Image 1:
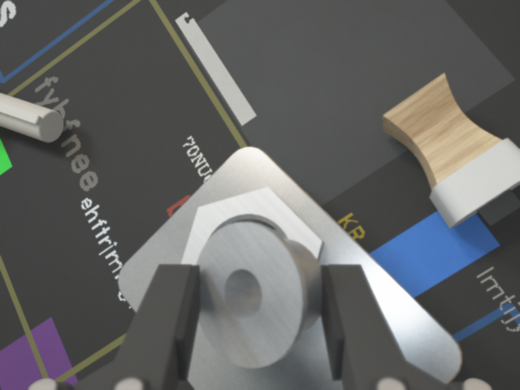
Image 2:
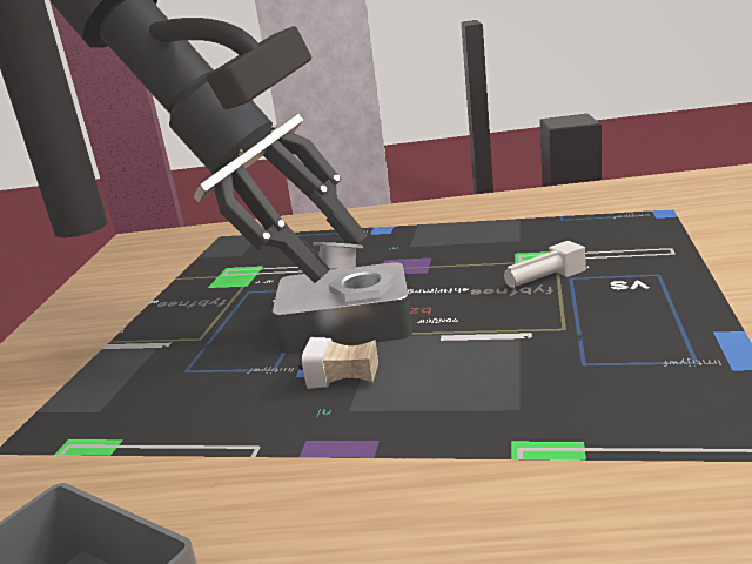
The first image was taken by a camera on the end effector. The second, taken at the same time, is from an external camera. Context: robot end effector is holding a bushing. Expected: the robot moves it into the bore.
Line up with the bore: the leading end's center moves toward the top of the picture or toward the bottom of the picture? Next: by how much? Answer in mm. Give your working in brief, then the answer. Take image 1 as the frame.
Leading end at (284, 286), bore at (246, 260)
Gap along the axis ≈ 13.7 mm
Pushed straight in, it lands at (294, 286)
Its miss has a component of 26.5 px toward the bottom of the picture
Scale that way ≈ 3.27 px/mm
Offset = 26.5 / 3.27 = 8.1 mm
Final answer: up, 8.1 mm

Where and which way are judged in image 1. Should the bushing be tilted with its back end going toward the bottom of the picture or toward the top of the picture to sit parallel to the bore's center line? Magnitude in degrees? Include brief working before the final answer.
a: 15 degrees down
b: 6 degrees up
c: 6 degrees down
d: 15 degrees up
Leading end at (284, 286)
10 mm back along its center line: (262, 290)
If it were straight, that would be at (276, 285)
The difference has a component of 4.5 px toward the bottom of the picture
At about 3.93 px/mm, that's 4.5 / 3.93 = 1.1 mm
Its back end leans asin(1.1 / 10) = 6° that way, so its leading end points toward the top of the picture
Final answer: b

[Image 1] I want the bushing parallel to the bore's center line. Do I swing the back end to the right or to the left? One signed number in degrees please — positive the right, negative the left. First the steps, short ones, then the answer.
Leading end at (284, 286)
10 mm back along its center line: (262, 290)
If it were straight, that would be at (276, 285)
The difference has a component of 15.2 px to the left
At about 3.75 px/mm, that's 15.2 / 3.75 = 4.1 mm
Its back end leans asin(4.1 / 10) = 24° that way, so its leading end points to the right
Final answer: 24
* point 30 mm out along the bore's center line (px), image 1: (213, 253)
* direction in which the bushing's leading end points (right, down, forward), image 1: [0.62, 0.04, 0.78]
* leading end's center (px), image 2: (336, 268)
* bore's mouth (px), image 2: (361, 280)
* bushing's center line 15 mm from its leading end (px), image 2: (337, 247)
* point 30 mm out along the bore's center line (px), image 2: (355, 242)
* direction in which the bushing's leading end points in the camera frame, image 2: [-0.07, 1.00, 0.02]
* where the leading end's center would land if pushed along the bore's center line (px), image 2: (339, 285)

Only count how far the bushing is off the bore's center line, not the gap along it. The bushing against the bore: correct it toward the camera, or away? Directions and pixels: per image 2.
away

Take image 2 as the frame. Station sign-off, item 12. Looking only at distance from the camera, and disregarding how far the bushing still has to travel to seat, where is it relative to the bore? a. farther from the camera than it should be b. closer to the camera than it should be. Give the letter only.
b
